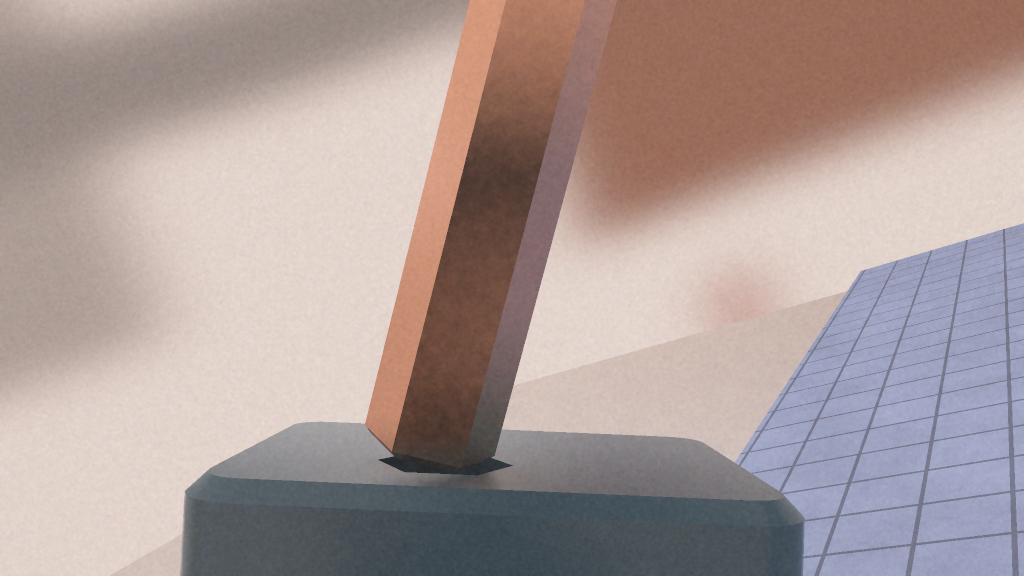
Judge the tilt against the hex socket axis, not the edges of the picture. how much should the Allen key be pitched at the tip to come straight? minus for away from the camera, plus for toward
+10°

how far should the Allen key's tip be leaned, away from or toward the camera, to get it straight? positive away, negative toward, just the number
-10°

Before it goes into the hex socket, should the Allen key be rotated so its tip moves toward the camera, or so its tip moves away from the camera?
It should be rotated so its tip moves toward the camera.

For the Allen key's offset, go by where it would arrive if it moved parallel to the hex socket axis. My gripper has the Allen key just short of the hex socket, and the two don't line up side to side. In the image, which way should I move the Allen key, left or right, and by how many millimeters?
Right, 1.3 mm

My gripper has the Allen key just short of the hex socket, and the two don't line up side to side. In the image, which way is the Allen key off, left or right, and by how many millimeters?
Left, 1.3 mm

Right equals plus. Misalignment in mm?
-1.3 mm

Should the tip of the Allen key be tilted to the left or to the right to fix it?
The tip should be tilted to the right.

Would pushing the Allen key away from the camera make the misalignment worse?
No

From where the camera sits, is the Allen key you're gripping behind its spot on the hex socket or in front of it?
In front

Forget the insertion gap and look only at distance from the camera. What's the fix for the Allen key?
Move it away from the camera.

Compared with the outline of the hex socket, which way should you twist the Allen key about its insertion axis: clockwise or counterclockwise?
Twist it clockwise.

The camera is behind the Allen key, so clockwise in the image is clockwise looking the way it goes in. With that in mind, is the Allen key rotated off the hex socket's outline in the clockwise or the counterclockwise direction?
It's rotated off in the counterclockwise direction.
